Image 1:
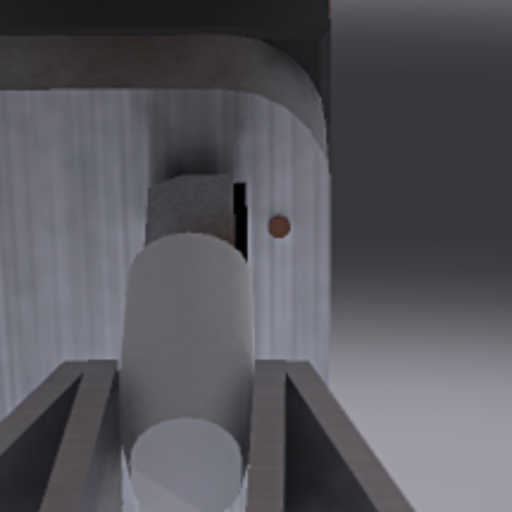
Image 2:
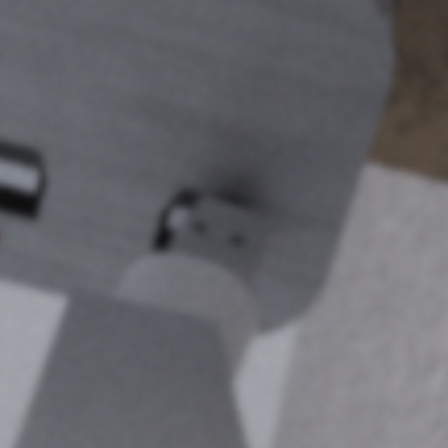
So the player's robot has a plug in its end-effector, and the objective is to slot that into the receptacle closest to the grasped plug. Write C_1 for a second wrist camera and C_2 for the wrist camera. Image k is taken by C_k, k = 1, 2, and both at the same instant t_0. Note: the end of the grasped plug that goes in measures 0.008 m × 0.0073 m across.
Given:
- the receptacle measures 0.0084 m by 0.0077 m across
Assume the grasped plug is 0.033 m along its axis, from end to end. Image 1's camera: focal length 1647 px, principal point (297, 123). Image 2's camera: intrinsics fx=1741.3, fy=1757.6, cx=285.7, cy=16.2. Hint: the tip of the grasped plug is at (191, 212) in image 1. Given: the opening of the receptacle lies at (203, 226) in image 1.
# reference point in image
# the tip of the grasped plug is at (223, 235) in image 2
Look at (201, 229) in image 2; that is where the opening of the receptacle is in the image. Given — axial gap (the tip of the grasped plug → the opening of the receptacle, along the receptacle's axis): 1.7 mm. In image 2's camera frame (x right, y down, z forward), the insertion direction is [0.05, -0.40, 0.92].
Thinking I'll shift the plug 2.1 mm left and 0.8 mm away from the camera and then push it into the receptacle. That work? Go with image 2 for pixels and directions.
No. Tilt the plug's tail end 9° right, pivoting on its leading end. Then make that move, and guide it straight in.
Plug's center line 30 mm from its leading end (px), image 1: (187, 439)
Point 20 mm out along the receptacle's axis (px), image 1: (193, 333)
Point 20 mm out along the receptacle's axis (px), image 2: (178, 351)
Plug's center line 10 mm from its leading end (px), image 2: (196, 292)
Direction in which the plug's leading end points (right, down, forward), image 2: [0.21, -0.38, 0.90]
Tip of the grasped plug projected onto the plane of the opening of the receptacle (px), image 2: (225, 226)
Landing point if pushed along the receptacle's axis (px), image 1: (192, 205)
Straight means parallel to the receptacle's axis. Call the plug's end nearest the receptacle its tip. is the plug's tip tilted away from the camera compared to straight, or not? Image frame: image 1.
no
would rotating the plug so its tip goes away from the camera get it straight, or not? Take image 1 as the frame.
yes
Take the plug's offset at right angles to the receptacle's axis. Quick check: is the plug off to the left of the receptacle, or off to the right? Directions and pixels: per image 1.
It's off to the left.
